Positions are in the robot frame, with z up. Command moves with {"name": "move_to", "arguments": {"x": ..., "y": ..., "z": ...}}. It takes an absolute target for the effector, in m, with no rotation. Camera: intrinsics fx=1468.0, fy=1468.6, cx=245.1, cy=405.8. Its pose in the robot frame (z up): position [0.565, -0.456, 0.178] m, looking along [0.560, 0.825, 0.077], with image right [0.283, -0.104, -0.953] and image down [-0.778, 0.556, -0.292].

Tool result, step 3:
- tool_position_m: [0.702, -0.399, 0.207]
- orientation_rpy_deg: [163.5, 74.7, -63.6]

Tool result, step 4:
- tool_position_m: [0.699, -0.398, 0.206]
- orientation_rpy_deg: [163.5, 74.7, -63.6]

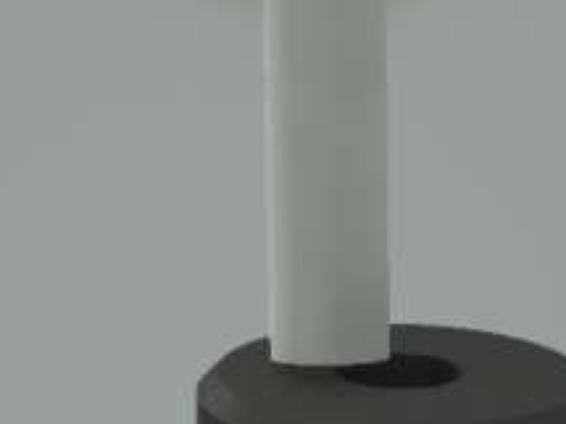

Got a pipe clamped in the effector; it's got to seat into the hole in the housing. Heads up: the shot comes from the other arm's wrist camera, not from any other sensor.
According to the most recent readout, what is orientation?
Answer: [163.5, 74.7, -63.6]

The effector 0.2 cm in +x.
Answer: {"name": "move_to", "arguments": {"x": 0.701, "y": -0.398, "z": 0.206}}
